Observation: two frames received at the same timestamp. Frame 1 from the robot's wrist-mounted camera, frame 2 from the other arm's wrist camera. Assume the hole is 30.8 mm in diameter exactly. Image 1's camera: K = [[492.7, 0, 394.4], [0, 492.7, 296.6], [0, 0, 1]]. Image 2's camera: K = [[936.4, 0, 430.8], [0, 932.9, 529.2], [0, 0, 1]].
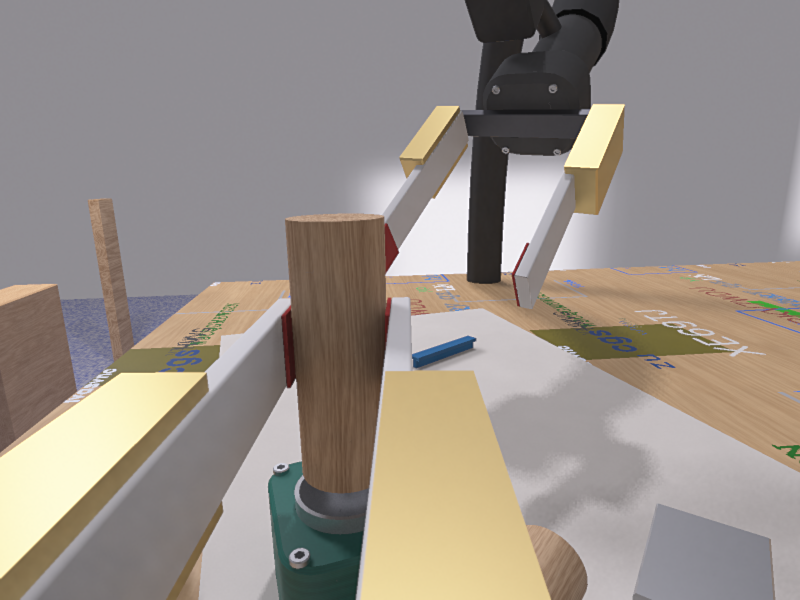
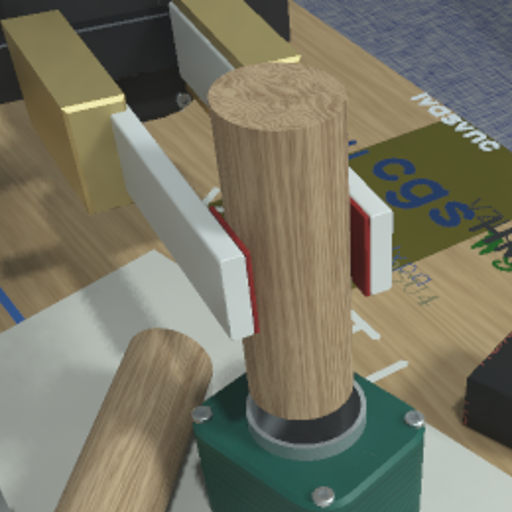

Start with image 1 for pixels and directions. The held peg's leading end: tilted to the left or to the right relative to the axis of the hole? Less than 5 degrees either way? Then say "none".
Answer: none
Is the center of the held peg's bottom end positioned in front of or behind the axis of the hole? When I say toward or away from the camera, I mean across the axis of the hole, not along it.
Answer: In front
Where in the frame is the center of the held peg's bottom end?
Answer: (346, 466)
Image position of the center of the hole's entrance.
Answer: (345, 485)
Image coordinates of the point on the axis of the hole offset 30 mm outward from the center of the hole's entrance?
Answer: (342, 402)
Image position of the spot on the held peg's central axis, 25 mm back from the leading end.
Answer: (343, 395)
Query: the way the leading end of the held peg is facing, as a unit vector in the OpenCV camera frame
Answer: [0.02, 0.97, 0.24]
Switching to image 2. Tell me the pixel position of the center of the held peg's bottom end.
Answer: (301, 383)
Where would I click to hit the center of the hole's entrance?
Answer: (306, 404)
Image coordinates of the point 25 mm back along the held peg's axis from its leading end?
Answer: (295, 310)
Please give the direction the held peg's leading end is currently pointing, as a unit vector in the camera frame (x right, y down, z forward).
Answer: [-0.05, 0.62, 0.79]
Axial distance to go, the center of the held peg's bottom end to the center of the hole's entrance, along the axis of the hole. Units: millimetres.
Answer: 7.8 mm
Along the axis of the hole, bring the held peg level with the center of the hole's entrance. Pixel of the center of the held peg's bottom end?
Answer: (302, 403)
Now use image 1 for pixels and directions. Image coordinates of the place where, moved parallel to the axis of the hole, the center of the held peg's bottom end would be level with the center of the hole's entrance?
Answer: (347, 487)
